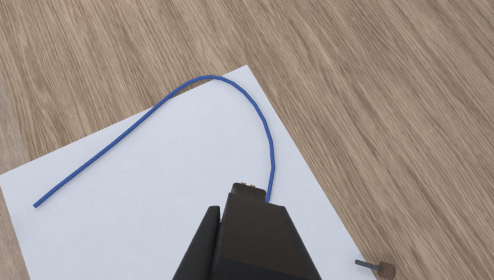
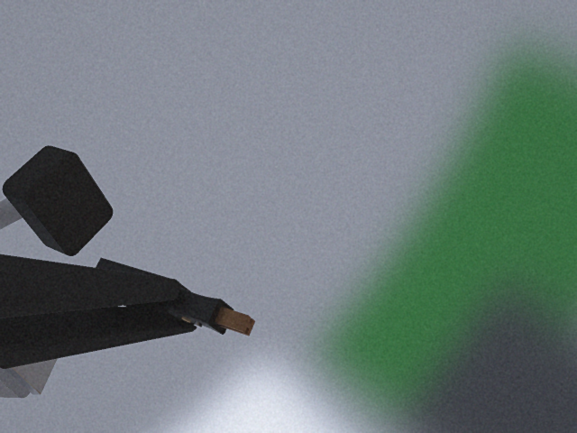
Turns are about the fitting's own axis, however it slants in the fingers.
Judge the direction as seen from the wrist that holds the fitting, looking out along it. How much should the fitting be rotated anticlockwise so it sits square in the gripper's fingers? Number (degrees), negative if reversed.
15.4
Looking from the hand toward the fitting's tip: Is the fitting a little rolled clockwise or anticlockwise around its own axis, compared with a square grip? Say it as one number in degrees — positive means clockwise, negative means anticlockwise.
15.4
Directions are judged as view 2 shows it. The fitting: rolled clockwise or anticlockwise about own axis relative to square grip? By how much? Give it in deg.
Anticlockwise, 15.4°
